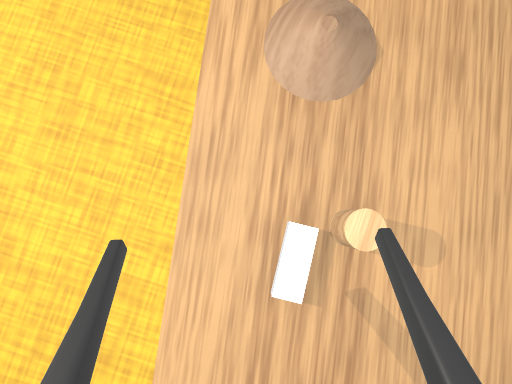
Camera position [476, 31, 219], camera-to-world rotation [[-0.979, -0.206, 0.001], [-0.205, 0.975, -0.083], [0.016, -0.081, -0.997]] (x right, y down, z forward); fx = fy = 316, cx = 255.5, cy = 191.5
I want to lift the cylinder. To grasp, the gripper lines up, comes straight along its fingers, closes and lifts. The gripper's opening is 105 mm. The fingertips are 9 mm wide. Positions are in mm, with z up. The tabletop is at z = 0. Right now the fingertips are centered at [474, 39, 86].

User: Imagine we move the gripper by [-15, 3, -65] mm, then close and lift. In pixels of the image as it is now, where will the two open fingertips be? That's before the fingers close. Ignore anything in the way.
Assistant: [189, 244] and [358, 237]

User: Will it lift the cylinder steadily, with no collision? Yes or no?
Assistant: No

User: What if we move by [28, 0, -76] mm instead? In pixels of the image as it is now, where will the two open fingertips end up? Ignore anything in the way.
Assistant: [129, 225] and [289, 219]

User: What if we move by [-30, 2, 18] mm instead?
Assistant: [184, 270] and [475, 256]

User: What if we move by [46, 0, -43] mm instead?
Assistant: [74, 220] and [265, 212]

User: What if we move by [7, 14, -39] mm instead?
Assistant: [135, 261] and [331, 252]
